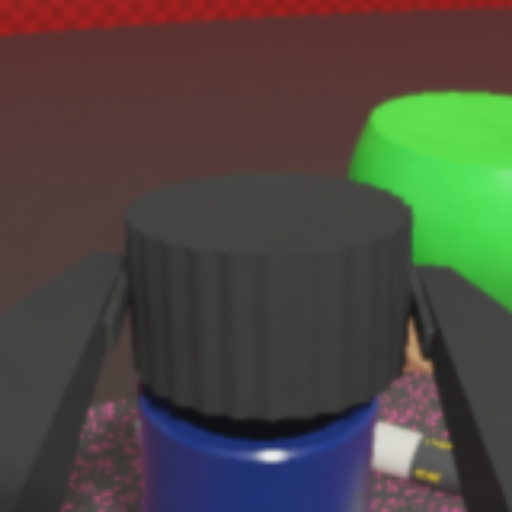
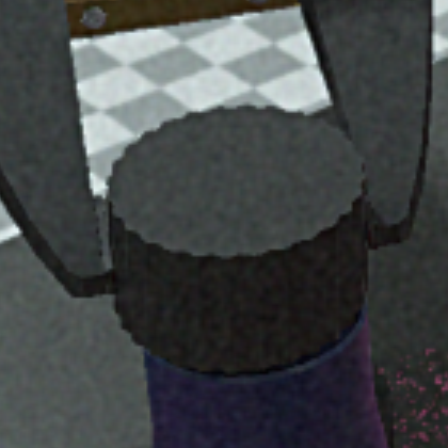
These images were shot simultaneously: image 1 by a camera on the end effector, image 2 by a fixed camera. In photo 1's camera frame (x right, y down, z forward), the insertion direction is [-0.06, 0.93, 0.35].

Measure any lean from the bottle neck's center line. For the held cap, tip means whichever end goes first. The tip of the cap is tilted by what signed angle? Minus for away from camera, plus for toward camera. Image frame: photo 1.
+6°
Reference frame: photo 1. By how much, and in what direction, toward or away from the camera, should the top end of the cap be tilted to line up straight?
6° toward the camera
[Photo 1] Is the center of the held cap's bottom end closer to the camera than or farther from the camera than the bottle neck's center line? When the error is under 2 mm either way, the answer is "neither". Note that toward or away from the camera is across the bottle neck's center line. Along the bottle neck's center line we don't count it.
neither
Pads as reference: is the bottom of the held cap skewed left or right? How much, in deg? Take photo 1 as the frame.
2° right
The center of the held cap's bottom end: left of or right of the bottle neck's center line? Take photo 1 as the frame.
Right
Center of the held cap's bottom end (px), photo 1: (270, 353)
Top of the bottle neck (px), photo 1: (258, 381)
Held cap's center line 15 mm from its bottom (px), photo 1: (269, 263)
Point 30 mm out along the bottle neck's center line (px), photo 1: (262, 207)
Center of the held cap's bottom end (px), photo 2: (241, 290)
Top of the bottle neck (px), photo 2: (254, 314)
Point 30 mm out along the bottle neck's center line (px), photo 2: (239, 163)
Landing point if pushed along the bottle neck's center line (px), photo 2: (244, 316)
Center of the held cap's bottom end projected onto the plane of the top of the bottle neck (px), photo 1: (269, 381)
